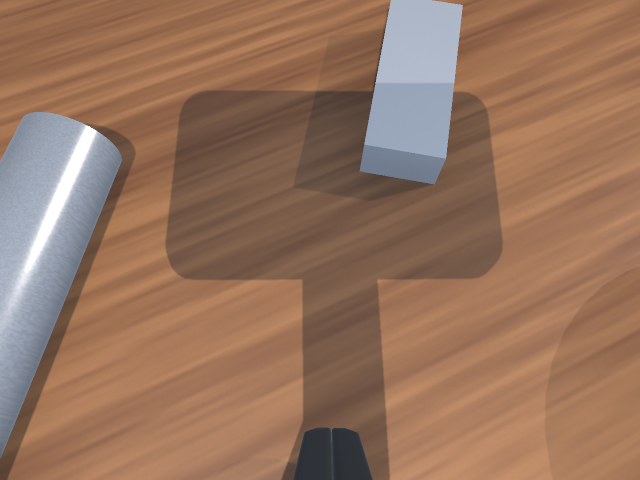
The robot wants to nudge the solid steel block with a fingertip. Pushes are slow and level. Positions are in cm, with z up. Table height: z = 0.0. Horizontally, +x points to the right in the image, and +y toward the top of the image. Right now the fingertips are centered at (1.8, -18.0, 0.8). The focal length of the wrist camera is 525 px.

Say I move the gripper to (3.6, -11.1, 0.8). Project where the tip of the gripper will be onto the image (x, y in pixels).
(397, 151)

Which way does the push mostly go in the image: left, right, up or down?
up

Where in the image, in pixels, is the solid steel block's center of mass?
(412, 85)

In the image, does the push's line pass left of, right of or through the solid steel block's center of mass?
Through it

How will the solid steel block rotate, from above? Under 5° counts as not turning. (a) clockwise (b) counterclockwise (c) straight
c

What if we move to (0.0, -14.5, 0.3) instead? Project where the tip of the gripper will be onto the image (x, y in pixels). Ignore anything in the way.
(252, 281)
